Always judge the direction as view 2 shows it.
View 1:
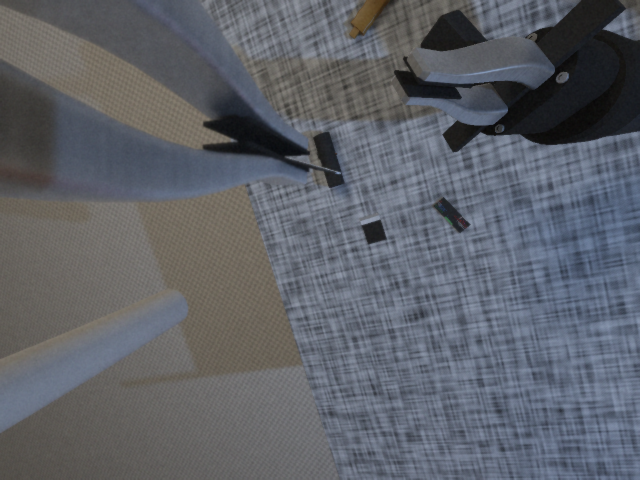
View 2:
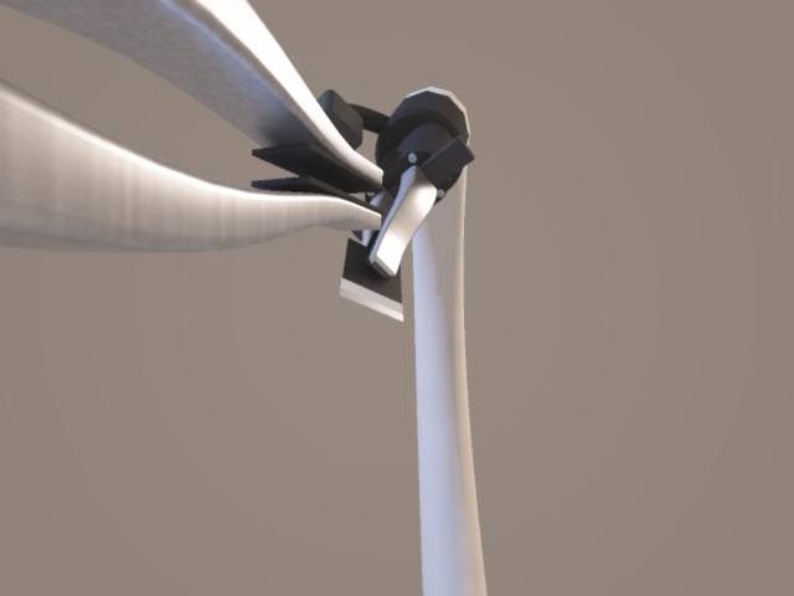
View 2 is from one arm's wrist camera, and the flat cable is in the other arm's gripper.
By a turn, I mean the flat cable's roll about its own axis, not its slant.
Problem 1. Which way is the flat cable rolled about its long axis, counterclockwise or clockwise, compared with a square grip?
counterclockwise
